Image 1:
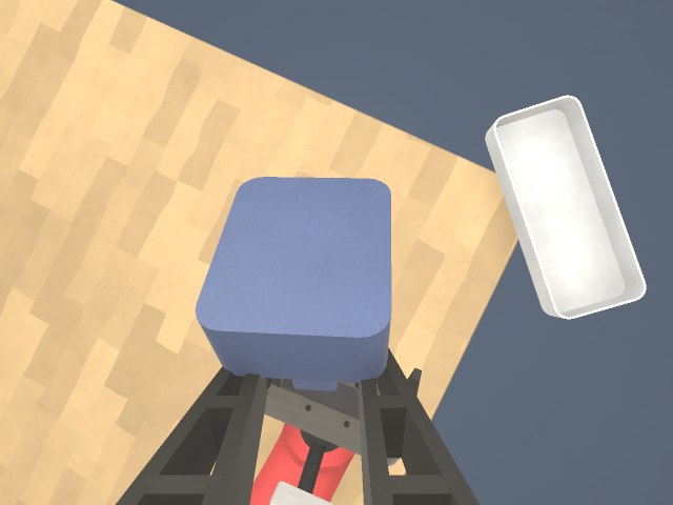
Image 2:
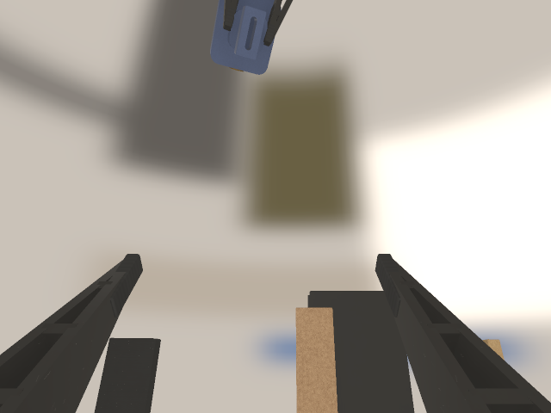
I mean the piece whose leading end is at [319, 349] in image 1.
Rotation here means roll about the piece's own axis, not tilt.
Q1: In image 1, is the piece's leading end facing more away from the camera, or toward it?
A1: away

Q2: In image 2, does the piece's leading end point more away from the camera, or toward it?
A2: toward

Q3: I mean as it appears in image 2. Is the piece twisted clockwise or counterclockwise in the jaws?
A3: counterclockwise
